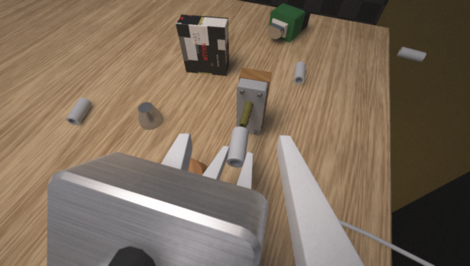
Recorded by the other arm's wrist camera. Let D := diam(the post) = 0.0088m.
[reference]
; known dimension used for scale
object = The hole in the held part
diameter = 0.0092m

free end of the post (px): (242,125)
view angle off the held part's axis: 53 deg
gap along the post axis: 8.9 mm
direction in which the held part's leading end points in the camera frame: [0.14, -0.79, 0.59]
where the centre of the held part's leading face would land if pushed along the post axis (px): (242,123)
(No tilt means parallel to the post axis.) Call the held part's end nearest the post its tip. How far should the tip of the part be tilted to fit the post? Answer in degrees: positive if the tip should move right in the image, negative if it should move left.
+6°
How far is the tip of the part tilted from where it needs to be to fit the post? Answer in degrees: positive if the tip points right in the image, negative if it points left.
-6°
